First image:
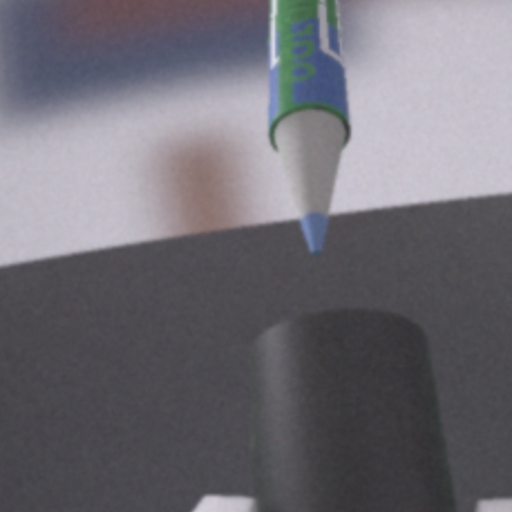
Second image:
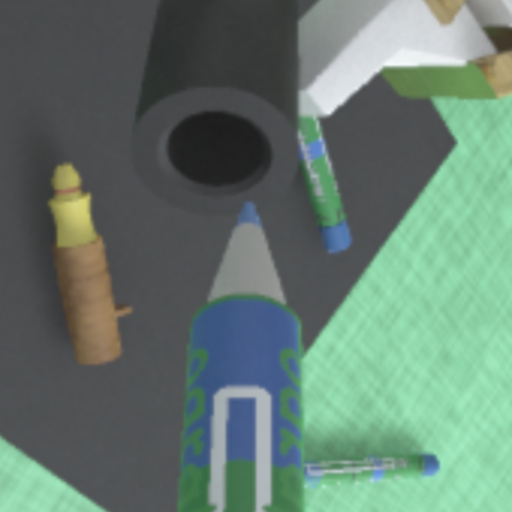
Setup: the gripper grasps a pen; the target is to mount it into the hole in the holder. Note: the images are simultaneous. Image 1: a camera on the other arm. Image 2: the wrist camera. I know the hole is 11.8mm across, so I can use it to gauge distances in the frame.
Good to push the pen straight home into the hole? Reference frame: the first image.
No. Shift the pen 2 mm to the right and 4 mm further from the camera. Then slide it straight in.
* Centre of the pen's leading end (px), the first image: (316, 253)
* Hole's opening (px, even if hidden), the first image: (339, 355)
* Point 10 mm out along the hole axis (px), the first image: (331, 280)
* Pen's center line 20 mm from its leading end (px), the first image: (309, 126)
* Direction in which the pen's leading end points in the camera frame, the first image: [0.12, 0.87, -0.48]
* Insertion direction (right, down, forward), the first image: [0.13, 0.86, -0.50]
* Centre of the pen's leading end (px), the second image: (249, 205)
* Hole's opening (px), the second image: (214, 154)
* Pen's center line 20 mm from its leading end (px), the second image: (245, 343)
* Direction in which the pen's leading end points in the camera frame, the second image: [0.00, -0.85, 0.53]
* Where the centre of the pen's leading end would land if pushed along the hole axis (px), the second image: (251, 143)
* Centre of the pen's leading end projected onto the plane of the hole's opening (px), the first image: (323, 337)
